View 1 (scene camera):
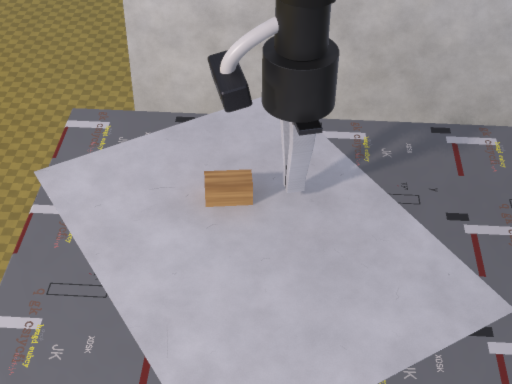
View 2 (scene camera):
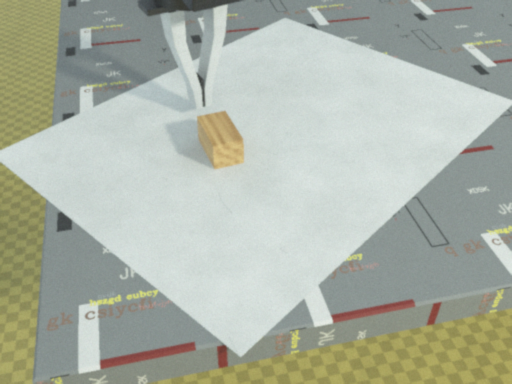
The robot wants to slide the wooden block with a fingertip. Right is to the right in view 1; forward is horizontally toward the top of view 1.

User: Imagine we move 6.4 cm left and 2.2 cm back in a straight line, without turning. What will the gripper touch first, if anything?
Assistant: The wooden block
